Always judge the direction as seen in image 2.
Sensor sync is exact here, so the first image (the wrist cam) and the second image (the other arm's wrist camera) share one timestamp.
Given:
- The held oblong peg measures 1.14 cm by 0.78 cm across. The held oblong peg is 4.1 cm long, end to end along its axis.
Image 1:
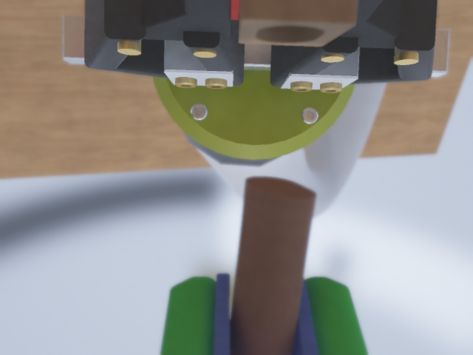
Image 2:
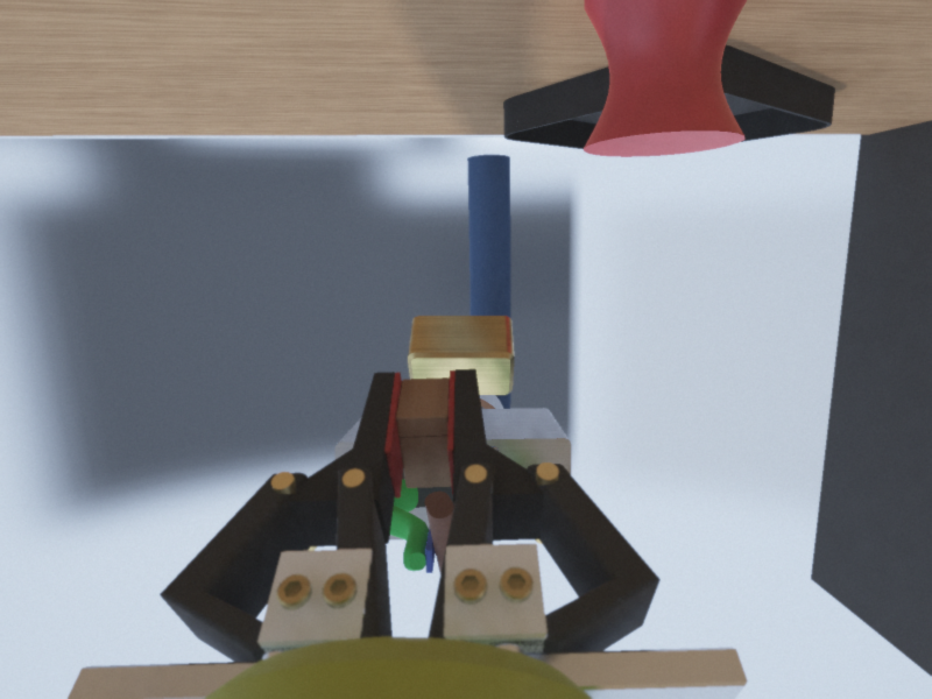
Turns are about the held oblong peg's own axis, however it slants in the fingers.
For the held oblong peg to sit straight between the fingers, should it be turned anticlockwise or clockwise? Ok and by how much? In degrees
Clockwise, 22°
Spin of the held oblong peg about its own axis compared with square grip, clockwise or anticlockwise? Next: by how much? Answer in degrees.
Anticlockwise, 22°
